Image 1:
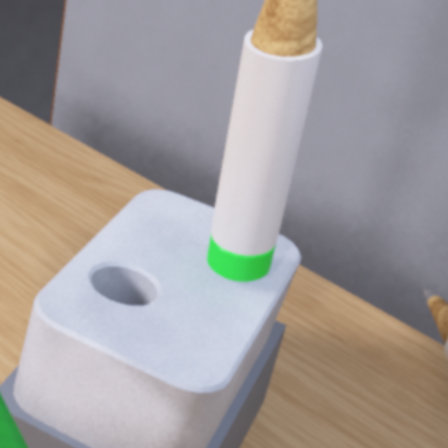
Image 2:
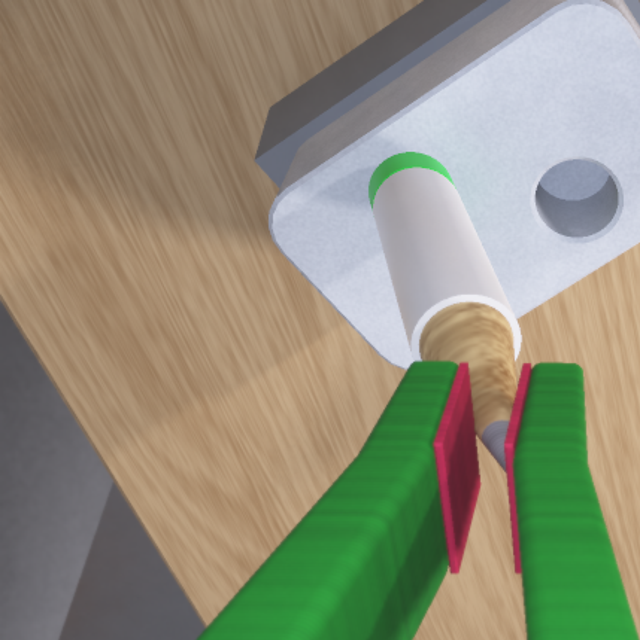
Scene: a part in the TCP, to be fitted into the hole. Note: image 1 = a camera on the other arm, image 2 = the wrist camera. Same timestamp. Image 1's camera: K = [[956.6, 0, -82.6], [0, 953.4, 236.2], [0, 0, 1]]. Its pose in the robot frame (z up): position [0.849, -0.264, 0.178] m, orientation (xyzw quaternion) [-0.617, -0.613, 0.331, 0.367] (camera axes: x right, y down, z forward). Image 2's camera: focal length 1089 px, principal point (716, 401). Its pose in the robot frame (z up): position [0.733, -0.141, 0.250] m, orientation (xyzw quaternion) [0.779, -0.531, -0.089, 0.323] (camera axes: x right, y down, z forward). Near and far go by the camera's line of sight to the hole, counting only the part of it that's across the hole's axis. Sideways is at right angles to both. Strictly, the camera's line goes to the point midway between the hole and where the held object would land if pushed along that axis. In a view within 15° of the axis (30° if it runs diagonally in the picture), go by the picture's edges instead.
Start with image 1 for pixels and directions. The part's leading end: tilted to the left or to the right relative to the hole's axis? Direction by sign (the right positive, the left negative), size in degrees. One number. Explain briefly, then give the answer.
Leading end at (237, 264)
50 mm back along its center line: (270, 104)
If it were straight, that would be at (301, 96)
The difference has a component of 27.7 px to the left
At about 4.41 px/mm, that's 27.7 / 4.41 = 6.3 mm
Its rear end leans asin(6.3 / 50) = 7° that way, so its leading end points to the right
Answer: 7

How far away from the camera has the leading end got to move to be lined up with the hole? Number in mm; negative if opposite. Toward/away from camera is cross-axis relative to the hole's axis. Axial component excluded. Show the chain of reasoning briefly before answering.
Image 1: leading end at (237, 264), hole at (124, 282)
Image 2: leading end at (411, 190), hole at (577, 201)
Let g be the gap along the axis, d the offset away from image 1's camera, and s the offset to the right in image 1
s ≈ 25.8 mm
In image 1 it looks 13.4 mm out along the axis: 0.83 g + 0.55 d - 0.03 s = 13.4
In image 2 it looks -32.5 mm across the axis (right is positive): -0.79 d - 0.61 s = -32.5
Solving: g = 3.0 mm, d = 21.2 mm
Answer: -21.2

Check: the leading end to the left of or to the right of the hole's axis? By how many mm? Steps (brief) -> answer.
Leading end at (237, 264), hole at (124, 282)
Gap along the axis ≈ 3.2 mm
Pushed straight in, it lands at (234, 273)
Its miss has a component of 100.6 px to the right
Scale that way ≈ 3.9 px/mm
Offset = 100.6 / 3.9 = 25.8 mm
Answer: 25.8 mm right

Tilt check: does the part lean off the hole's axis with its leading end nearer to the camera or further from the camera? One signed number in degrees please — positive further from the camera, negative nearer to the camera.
9
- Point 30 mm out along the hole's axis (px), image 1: (154, 184)
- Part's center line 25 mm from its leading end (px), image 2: (428, 238)
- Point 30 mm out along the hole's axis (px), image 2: (585, 262)
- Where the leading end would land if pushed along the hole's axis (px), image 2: (412, 184)

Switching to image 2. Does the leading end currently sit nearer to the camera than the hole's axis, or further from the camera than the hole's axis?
Nearer
